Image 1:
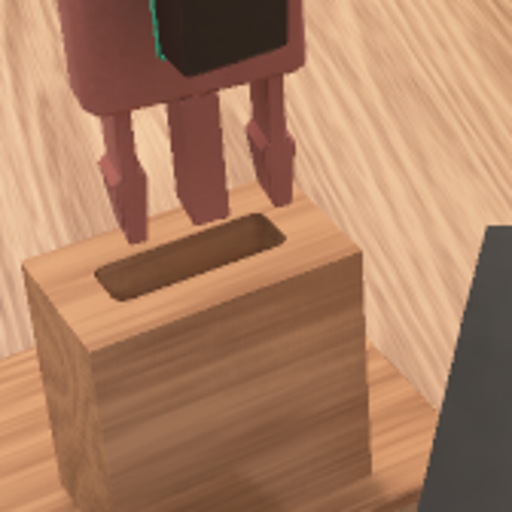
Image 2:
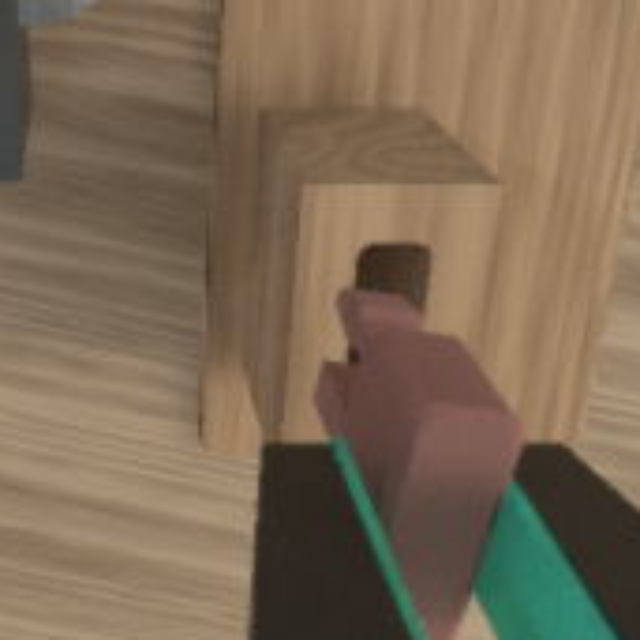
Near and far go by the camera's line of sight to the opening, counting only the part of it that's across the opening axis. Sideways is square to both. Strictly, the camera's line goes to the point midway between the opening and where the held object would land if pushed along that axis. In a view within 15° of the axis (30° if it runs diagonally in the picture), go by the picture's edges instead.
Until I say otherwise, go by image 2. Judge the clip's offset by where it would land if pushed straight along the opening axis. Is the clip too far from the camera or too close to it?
Too close to the camera, by 3.4 mm.

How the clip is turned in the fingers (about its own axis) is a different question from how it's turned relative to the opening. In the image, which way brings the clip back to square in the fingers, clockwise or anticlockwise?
anticlockwise

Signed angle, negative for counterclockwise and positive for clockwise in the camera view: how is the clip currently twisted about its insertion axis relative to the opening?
8°

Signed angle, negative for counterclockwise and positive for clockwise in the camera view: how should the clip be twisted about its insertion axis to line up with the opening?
-8°

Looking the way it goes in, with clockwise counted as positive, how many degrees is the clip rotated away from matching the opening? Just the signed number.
+8

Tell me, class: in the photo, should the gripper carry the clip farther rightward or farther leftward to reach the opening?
It should carry it farther rightward.

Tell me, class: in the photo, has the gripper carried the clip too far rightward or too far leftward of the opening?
It has carried it too far leftward.

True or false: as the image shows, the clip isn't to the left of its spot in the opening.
False
